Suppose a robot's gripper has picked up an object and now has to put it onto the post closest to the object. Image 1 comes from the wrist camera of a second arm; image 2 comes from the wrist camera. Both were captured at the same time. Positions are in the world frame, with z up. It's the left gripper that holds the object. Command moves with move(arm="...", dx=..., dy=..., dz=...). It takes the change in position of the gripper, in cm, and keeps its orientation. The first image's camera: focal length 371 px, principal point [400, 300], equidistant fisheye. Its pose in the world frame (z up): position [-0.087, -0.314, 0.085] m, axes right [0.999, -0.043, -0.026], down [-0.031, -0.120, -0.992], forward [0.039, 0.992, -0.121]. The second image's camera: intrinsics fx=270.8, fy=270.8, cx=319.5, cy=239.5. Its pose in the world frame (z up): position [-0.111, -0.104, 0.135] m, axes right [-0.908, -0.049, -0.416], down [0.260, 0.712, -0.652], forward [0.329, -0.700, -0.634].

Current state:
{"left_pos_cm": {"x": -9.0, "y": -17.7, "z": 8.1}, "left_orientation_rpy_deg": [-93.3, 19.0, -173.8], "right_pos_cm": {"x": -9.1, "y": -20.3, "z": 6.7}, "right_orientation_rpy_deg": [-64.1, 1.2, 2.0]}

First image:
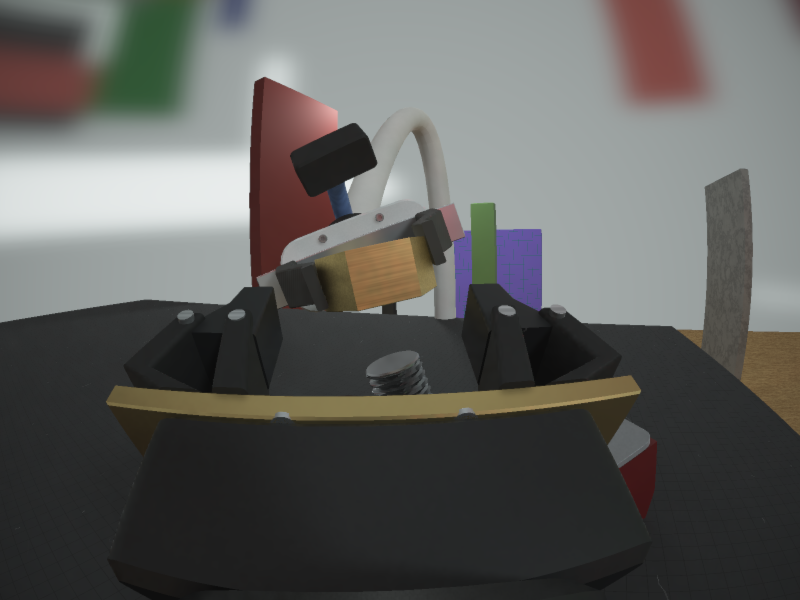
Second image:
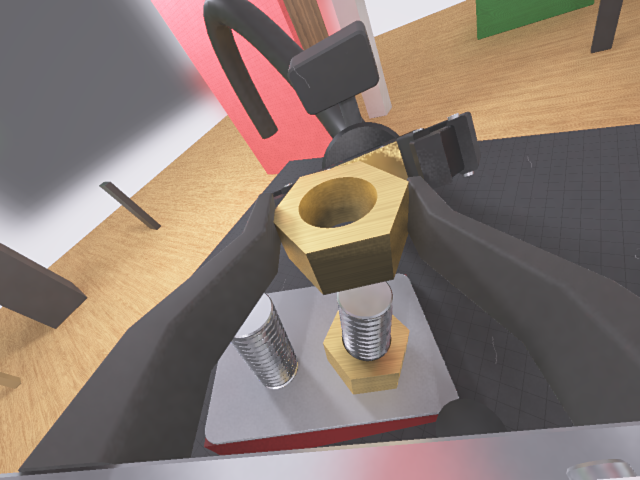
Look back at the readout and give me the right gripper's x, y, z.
{"x": -9.1, "y": -20.3, "z": 6.7}
